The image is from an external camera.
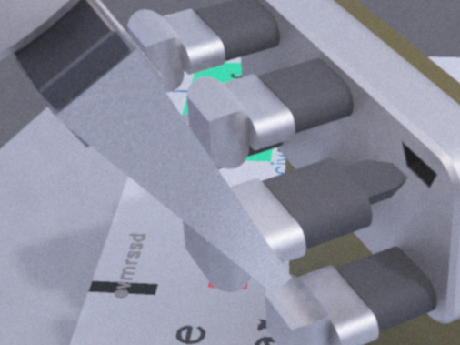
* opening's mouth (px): (418, 167)
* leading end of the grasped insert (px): (400, 173)
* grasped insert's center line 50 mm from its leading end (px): (248, 226)
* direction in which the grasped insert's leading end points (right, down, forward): [0.89, -0.29, 0.35]
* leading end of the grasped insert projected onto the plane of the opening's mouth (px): (418, 167)
